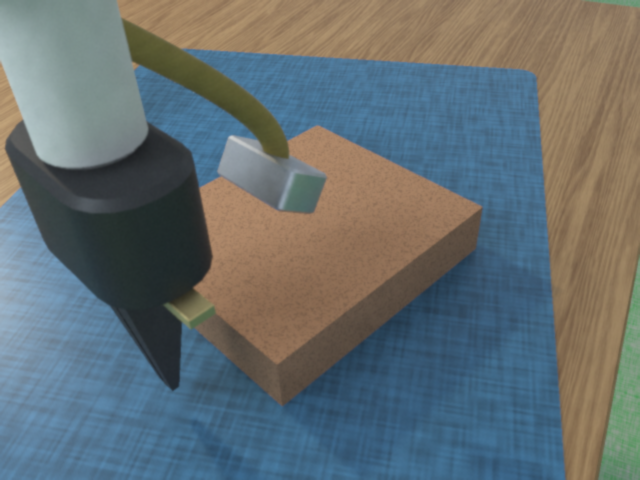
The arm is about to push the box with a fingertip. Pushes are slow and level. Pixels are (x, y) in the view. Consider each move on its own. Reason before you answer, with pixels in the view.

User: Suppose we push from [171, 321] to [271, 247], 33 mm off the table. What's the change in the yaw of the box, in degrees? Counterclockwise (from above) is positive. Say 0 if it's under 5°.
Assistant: Center of mass: [303, 239]
Looking along the push, its line passes 1 mm left of the center of mass.
That leaves almost no lever to turn it.
Answer: 0

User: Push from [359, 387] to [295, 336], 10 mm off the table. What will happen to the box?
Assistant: Center of mass: [303, 239]
Looking along the push, its line passes 60 mm left of the center of mass.
Pushing on the left turns it clockwise.
Answer: It slides, and turns clockwise by about 10° (seen from above).

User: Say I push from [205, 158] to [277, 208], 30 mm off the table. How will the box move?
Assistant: Center of mass: [303, 239]
Looking along the push, its line passes 2 mm left of the center of mass.
That leaves almost no lever to turn it.
Answer: It slides along with almost no turn.

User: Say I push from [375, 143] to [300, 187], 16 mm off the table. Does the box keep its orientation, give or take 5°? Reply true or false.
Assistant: Center of mass: [303, 239]
Looking along the push, its line passes 51 mm right of the center of mass.
Pushing on the right turns it counterclockwise.
Answer: false

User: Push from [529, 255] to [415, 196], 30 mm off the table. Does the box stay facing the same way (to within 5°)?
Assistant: Center of mass: [303, 239]
Looking along the push, its line passes 81 mm right of the center of mass.
Pushing on the right turns it counterclockwise.
Answer: No.

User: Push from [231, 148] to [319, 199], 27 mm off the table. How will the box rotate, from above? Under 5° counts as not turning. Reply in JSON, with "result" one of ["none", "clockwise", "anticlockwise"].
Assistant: Center of mass: [303, 239]
Looking along the push, its line passes 34 mm left of the center of mass.
Pushing on the left turns it clockwise.
Answer: {"result": "clockwise"}
